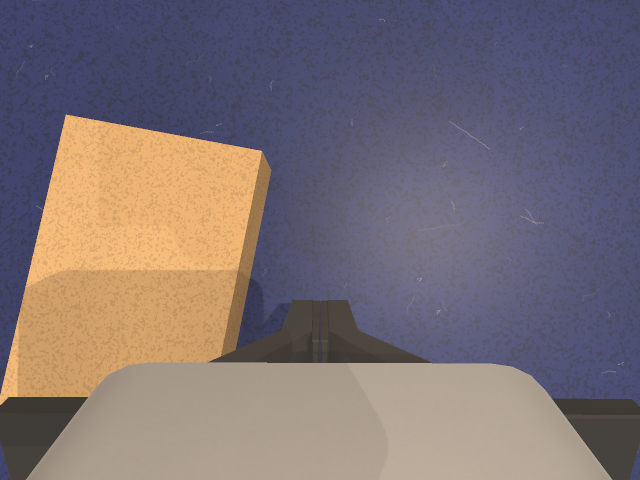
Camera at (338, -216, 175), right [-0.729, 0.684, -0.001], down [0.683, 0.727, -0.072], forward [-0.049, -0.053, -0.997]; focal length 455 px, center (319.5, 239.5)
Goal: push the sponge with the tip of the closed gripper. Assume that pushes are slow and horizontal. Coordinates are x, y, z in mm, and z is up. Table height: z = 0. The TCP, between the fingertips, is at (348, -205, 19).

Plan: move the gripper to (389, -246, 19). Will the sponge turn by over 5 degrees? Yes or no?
Yes
